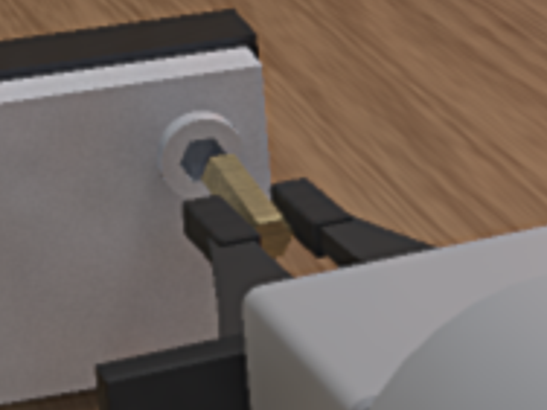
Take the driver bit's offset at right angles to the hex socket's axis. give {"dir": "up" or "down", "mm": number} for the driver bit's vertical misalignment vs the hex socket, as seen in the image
{"dir": "up", "mm": 3}

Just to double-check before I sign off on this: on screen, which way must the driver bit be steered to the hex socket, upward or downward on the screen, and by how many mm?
Downward, 3 mm

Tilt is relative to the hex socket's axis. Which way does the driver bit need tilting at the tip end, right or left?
Right

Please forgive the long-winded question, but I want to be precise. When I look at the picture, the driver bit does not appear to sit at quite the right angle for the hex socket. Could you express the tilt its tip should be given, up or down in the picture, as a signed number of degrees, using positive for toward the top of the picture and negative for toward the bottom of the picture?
-2°

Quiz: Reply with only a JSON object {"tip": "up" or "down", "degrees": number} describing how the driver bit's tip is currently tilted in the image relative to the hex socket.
{"tip": "up", "degrees": 2}

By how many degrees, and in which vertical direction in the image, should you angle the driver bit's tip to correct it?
2° down
